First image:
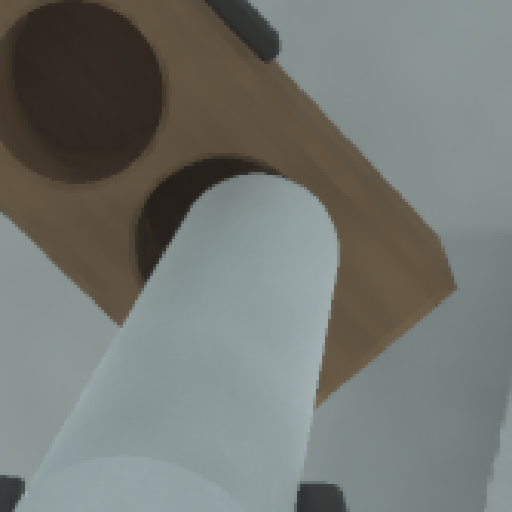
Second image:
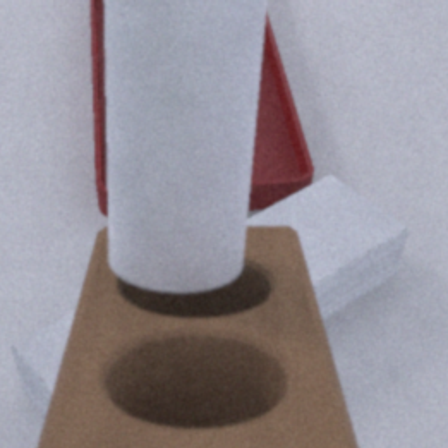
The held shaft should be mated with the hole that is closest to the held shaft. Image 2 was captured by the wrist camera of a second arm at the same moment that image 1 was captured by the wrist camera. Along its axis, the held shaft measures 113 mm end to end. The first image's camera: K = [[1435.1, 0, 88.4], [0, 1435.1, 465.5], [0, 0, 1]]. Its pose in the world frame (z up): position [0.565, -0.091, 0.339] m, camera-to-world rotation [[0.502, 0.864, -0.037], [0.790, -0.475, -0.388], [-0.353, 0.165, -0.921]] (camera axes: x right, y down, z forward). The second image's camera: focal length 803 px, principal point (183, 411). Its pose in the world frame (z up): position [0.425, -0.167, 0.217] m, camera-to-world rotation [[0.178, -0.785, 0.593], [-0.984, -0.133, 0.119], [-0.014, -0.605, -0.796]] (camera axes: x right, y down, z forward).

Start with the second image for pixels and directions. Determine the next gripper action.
Tilt the held shaft's back end 3 deg to the left and 3 deg away from the viewer, pivoting on its tip. Shift the held shaft 3.9 mm to the right and 4.4 mm toward the viewer. Then push it straight in.
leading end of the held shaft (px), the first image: (257, 253)
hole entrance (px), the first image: (221, 246)
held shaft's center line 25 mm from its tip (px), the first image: (240, 299)
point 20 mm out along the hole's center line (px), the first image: (215, 282)
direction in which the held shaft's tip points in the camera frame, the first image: [0.20, -0.40, 0.89]
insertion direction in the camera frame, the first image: [0.13, -0.41, 0.90]
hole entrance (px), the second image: (196, 281)
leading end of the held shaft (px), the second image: (176, 260)
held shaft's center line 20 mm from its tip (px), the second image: (179, 158)
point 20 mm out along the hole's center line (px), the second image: (196, 177)
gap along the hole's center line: 2.6 mm
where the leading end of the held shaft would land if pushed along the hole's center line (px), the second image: (176, 272)
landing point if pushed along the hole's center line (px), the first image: (257, 249)
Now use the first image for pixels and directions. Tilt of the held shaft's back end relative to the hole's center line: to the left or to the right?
left
